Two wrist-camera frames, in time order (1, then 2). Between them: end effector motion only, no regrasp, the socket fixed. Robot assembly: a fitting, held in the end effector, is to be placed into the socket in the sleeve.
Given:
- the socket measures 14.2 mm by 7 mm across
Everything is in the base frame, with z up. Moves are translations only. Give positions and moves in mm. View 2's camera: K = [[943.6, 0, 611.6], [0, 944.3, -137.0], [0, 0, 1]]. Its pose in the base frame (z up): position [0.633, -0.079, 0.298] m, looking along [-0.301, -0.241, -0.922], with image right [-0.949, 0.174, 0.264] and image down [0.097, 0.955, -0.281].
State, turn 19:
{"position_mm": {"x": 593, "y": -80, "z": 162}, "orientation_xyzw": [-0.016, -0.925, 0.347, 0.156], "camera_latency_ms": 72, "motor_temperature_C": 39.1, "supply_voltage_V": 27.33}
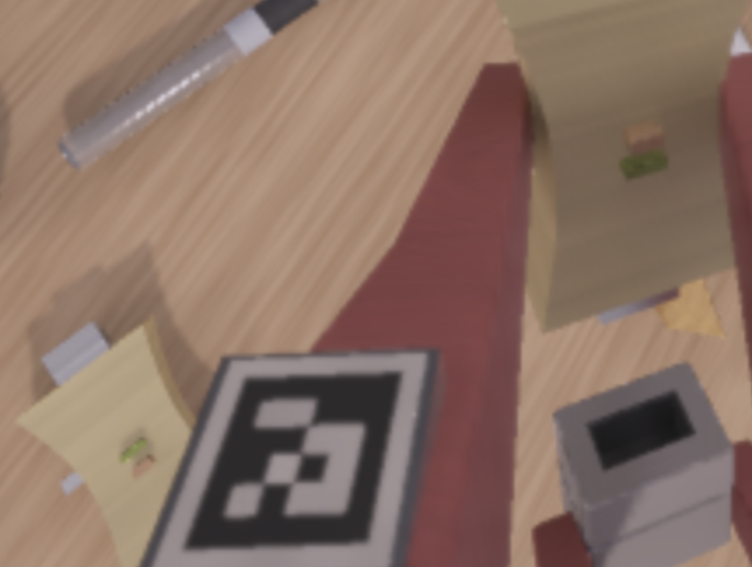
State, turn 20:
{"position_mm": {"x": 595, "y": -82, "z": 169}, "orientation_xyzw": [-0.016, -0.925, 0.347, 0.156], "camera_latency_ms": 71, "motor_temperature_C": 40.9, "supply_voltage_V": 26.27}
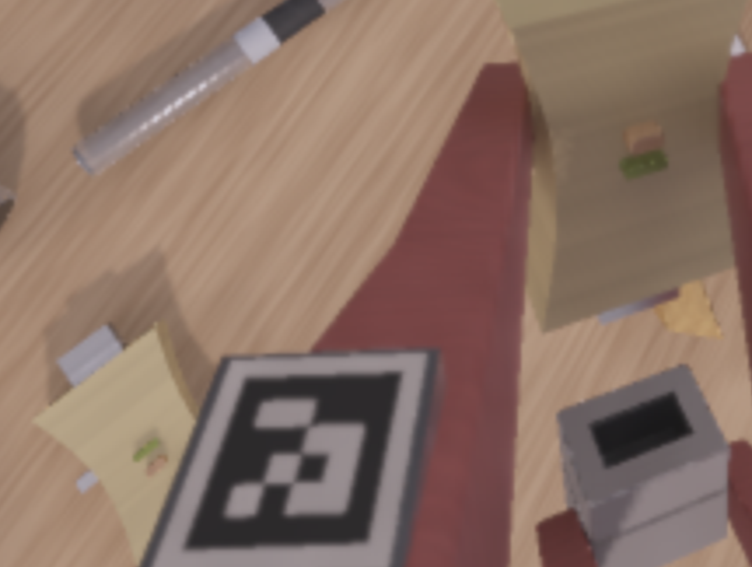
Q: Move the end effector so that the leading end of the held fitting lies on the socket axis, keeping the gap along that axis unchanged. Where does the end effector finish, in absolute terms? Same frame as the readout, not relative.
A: {"x": 595, "y": -82, "z": 169}

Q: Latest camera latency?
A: 71 ms

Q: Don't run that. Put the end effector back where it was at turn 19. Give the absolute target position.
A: {"x": 593, "y": -80, "z": 162}
